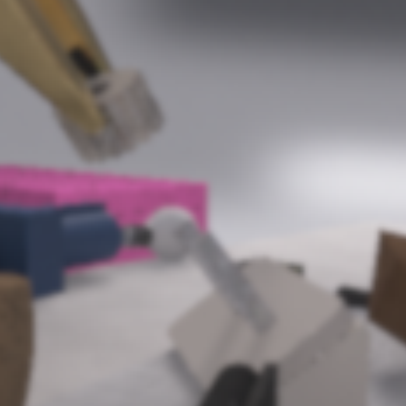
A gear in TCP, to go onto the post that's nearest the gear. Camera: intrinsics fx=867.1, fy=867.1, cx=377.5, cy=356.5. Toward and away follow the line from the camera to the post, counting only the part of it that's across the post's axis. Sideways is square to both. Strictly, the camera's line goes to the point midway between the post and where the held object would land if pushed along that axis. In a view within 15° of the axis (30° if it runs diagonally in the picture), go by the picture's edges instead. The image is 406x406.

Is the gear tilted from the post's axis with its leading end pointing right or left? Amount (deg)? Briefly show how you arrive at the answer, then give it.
Leading end at (123, 137)
10 mm back along its center line: (107, 110)
If it were straight, that would be at (103, 111)
The difference has a component of 4.1 px right
At about 3.1 px/mm, that's 4.1 / 3.1 = 1.3 mm
Its back end leans asin(1.3 / 10) = 7° that way, so its leading end points left
Answer: left, 7°

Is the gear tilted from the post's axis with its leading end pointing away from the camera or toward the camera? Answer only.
away
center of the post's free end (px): (199, 238)
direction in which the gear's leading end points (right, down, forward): [0.32, 0.72, 0.62]
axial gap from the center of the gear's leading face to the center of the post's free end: 41.3 mm
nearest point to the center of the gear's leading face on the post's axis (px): (122, 138)
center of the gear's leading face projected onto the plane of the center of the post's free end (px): (200, 237)
